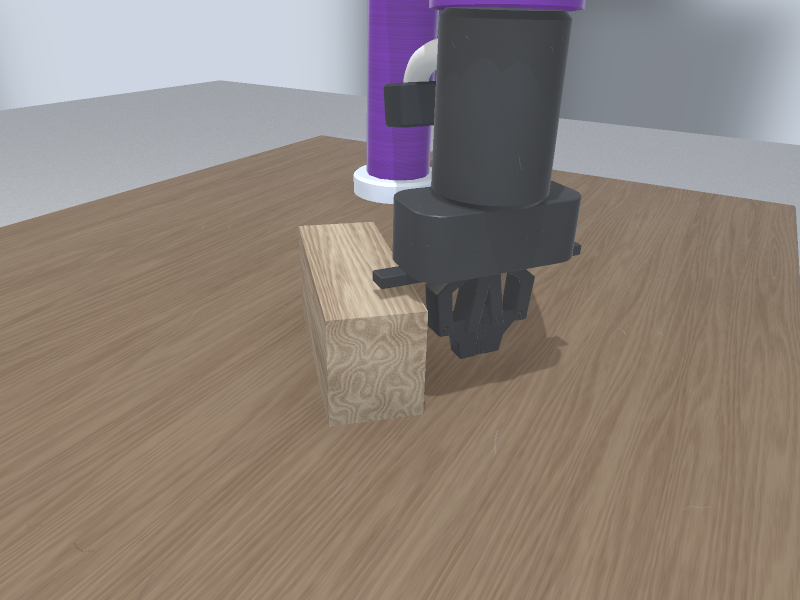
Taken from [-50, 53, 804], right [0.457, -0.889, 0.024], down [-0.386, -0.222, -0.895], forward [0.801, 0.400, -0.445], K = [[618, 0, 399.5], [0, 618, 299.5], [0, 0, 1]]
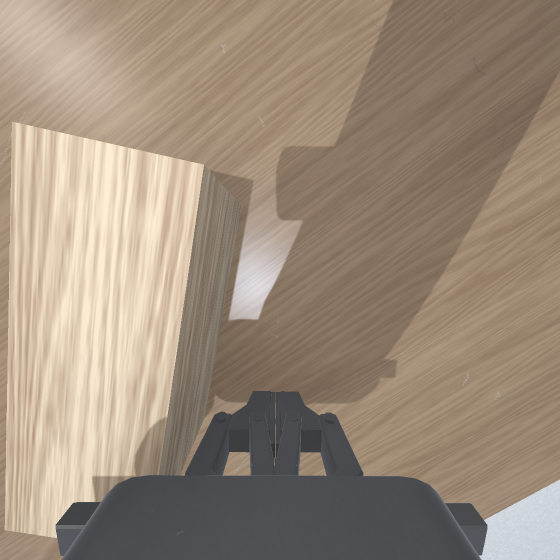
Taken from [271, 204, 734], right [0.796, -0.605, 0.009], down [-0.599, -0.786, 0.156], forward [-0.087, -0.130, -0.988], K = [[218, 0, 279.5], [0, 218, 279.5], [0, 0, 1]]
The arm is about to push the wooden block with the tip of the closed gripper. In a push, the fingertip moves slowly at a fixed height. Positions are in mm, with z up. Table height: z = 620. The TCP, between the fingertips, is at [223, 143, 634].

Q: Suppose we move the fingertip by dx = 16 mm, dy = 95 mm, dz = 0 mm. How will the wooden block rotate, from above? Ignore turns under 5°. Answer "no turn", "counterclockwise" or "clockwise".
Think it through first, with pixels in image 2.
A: The push goes from [275, 400] to [175, 229].
In image 2, it goes mostly up.
The center of mass is at [148, 332]. Projected to the push's height, it's at [166, 321].
The push's line passes right of the center of mass.
Pushing up, right of the center of mass, turns it counterclockwise.
Answer: counterclockwise

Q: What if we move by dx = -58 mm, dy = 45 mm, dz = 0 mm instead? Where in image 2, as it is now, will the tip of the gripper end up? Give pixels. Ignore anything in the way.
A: [130, 401]

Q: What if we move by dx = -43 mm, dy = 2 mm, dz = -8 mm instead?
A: [212, 430]

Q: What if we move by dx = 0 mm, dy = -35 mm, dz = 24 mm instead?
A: [325, 498]
